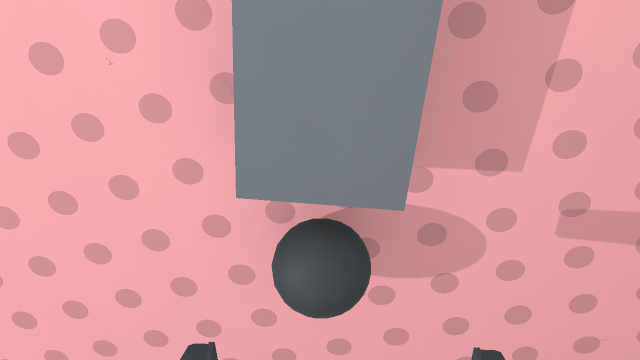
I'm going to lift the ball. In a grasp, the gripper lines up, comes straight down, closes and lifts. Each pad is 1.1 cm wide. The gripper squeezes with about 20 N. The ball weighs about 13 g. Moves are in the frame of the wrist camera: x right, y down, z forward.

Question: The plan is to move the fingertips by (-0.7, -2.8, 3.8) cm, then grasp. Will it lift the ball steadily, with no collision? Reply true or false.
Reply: false

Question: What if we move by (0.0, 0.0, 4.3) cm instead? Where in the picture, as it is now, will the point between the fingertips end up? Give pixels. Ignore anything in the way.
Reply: (337, 318)

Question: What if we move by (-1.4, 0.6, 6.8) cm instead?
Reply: (299, 316)

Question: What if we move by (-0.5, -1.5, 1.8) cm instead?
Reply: (322, 288)
